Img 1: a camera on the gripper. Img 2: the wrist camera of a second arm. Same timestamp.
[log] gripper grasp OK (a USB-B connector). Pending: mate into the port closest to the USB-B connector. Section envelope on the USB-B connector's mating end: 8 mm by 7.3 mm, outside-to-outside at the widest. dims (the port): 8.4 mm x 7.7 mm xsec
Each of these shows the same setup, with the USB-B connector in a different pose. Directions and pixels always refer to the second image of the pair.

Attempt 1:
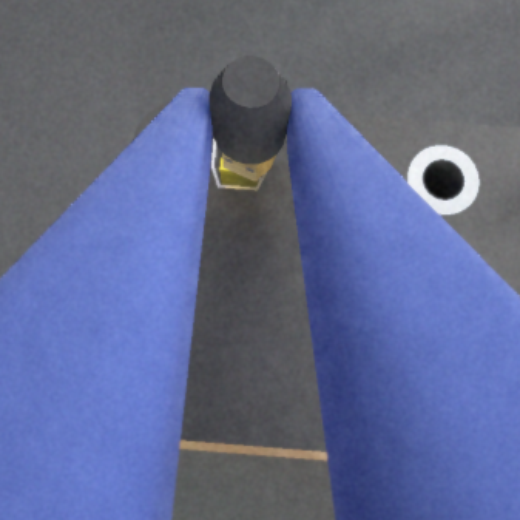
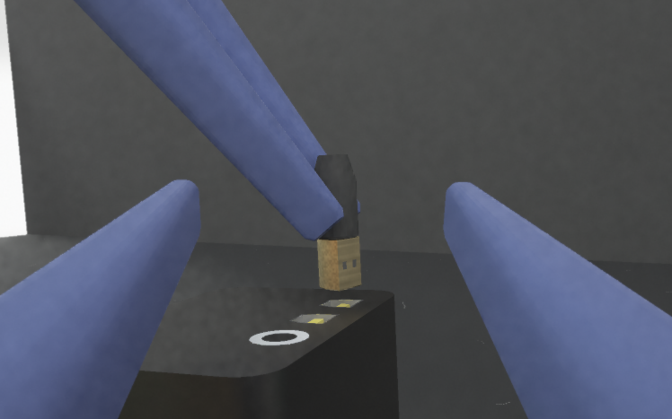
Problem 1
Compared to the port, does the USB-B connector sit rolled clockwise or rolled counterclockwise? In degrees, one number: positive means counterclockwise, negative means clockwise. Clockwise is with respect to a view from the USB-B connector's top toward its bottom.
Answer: -20

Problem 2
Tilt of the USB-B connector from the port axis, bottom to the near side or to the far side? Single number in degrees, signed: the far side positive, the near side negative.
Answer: 0

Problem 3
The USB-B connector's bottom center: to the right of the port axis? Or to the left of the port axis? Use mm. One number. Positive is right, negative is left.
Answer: -0.2

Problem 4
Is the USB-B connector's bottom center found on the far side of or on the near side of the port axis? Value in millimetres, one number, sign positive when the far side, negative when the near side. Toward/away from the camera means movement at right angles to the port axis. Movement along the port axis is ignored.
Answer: -1.4
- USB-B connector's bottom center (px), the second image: (338, 287)
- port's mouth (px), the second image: (340, 303)
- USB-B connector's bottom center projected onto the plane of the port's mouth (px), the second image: (339, 304)
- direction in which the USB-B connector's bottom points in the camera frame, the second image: [0.05, 0.99, 0.10]

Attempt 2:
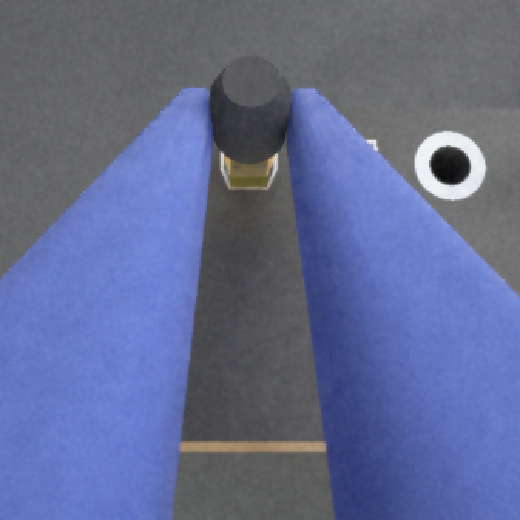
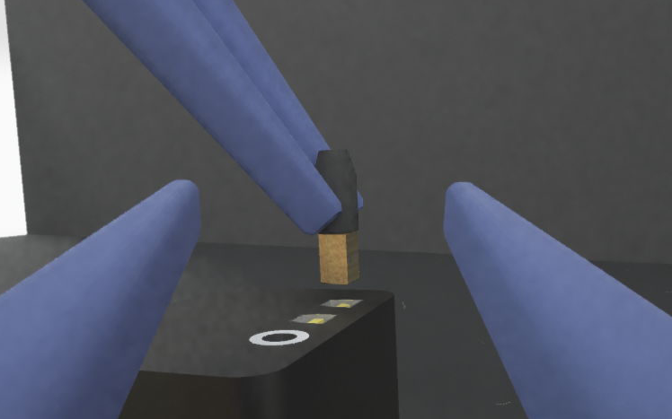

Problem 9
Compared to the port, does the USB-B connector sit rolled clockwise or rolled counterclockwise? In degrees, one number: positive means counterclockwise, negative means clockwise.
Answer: 0

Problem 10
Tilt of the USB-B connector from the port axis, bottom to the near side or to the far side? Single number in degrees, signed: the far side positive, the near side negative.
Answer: 0

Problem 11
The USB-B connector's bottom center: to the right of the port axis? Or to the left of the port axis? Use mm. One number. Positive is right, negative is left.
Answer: 0.0

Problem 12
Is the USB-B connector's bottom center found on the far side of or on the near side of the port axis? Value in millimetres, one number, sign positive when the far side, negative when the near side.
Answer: 0.0
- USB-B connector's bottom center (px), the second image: (339, 281)
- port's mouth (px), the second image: (340, 303)
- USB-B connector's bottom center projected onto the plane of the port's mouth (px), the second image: (340, 303)
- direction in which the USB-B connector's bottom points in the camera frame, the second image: [0.05, 0.99, 0.10]

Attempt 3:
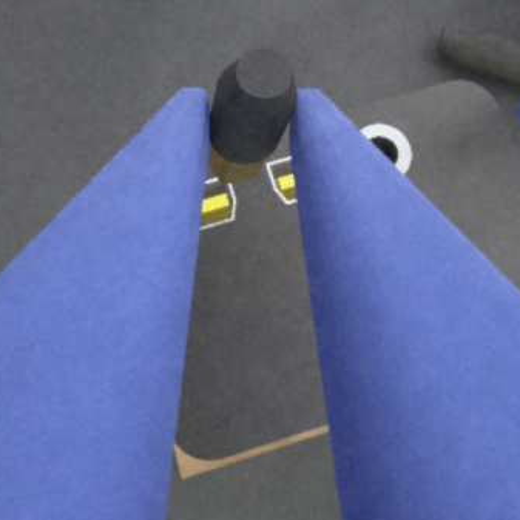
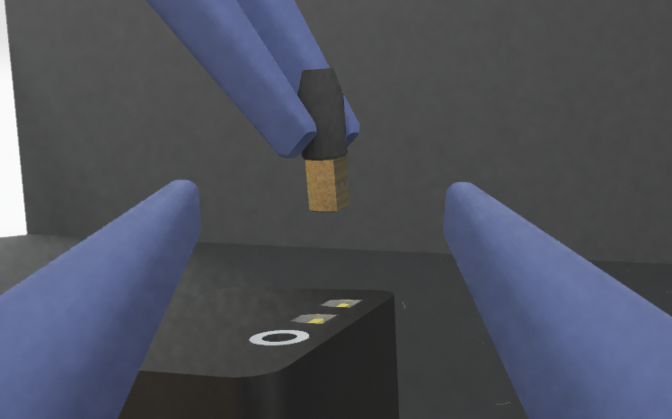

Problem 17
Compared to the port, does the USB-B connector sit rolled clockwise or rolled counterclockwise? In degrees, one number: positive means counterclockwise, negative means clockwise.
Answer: 0

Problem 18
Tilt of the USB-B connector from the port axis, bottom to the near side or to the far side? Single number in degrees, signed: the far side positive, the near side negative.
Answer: +8

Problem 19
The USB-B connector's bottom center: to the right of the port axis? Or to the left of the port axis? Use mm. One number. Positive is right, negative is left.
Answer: -1.7

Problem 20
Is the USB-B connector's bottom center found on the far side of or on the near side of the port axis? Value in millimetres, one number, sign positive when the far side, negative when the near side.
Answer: -4.4
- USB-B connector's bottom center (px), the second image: (328, 208)
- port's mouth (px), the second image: (340, 303)
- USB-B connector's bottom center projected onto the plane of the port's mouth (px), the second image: (333, 307)
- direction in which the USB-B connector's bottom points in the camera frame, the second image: [0.08, 0.97, 0.24]

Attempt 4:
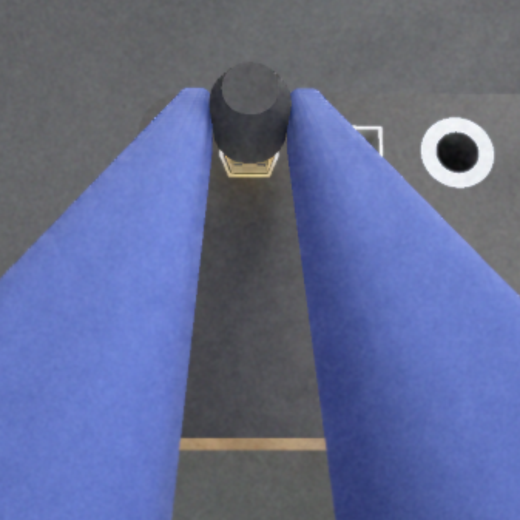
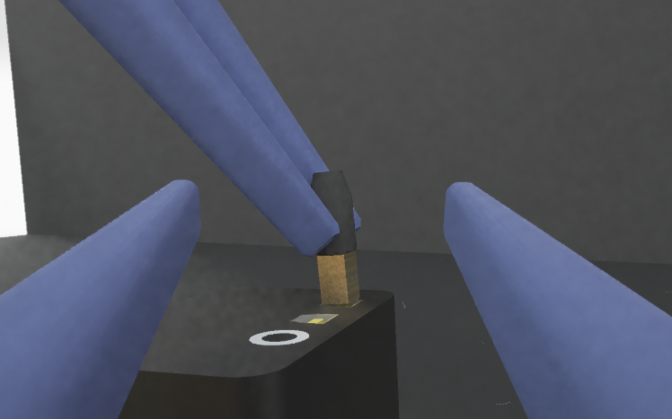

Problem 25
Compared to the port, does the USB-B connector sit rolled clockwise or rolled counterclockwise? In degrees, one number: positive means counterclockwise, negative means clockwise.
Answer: 0

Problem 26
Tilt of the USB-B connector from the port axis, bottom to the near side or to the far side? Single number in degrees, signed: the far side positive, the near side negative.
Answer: -1

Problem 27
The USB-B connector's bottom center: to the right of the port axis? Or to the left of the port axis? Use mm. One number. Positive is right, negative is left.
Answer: 0.0

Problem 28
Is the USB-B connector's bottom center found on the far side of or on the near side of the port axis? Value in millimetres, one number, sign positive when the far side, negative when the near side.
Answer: 0.0
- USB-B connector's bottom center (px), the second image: (340, 301)
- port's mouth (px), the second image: (340, 303)
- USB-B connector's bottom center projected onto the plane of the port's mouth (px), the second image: (340, 303)
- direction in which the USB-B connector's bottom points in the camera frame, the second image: [0.10, 0.99, 0.08]

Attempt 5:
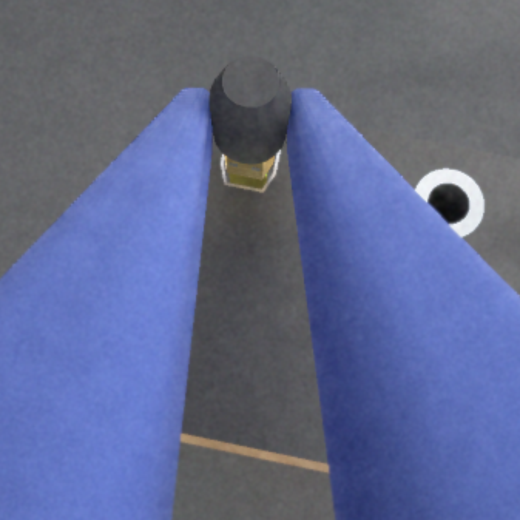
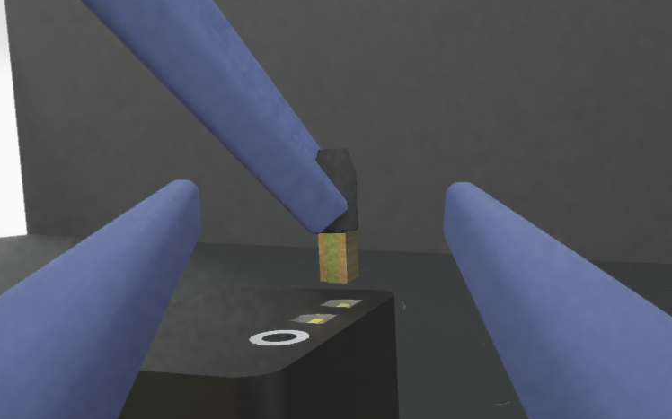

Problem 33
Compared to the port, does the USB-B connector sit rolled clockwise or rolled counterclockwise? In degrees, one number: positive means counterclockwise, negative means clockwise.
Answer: 0

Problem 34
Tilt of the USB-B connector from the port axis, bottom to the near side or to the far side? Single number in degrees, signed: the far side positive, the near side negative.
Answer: 0

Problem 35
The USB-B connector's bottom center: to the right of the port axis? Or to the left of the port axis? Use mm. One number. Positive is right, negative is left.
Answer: -0.1

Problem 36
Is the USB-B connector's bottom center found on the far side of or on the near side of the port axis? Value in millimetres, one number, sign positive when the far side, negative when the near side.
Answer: 0.0
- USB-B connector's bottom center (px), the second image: (339, 280)
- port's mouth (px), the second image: (340, 303)
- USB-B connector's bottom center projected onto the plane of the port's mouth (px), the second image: (340, 303)
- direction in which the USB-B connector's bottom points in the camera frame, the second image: [0.05, 0.99, 0.10]
